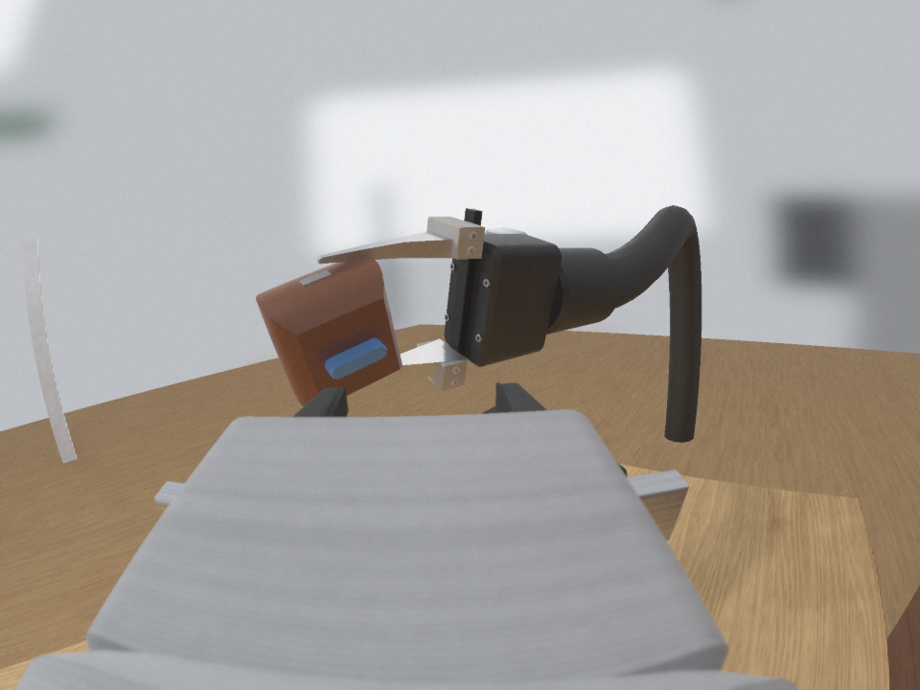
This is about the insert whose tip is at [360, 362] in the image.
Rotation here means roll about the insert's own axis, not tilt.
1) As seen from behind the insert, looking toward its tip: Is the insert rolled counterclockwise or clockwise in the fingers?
Clockwise
